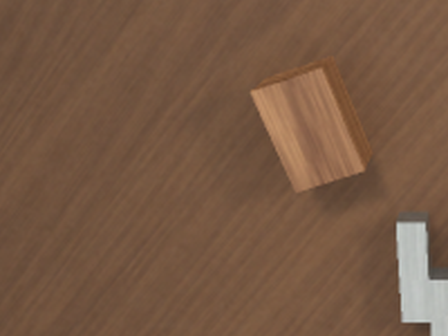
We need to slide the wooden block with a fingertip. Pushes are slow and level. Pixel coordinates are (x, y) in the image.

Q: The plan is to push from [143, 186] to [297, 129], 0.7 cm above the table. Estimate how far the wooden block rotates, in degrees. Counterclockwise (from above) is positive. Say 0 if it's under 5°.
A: 0
